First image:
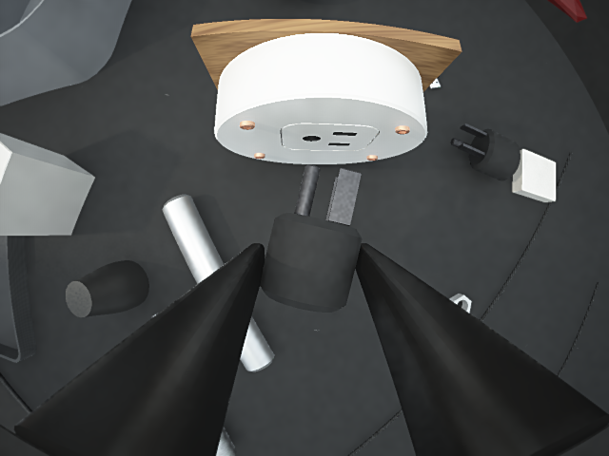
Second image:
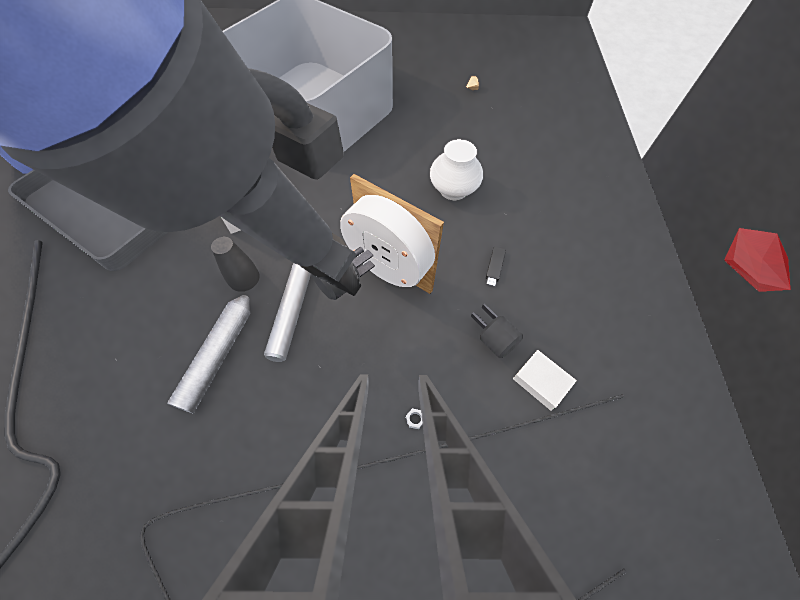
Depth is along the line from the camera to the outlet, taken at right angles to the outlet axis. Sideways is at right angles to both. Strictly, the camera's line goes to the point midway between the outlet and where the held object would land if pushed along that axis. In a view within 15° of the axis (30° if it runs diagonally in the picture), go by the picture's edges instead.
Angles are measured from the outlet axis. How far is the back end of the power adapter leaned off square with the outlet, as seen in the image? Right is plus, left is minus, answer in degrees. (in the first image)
-13°

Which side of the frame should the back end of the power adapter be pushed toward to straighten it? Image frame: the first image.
Right

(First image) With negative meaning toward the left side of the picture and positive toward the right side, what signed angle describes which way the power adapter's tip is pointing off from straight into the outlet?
+13°

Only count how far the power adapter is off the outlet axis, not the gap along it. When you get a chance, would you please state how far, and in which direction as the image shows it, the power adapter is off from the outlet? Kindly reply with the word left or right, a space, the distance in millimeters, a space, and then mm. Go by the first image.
right 1.1 mm

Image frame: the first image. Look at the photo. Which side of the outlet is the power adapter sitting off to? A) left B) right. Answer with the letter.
B

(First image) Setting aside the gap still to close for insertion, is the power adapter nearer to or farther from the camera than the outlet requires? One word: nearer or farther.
nearer

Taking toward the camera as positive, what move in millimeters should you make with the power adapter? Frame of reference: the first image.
-13.1 mm

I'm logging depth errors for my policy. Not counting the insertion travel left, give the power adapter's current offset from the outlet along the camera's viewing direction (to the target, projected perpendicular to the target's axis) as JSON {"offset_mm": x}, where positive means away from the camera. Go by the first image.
{"offset_mm": -13.1}
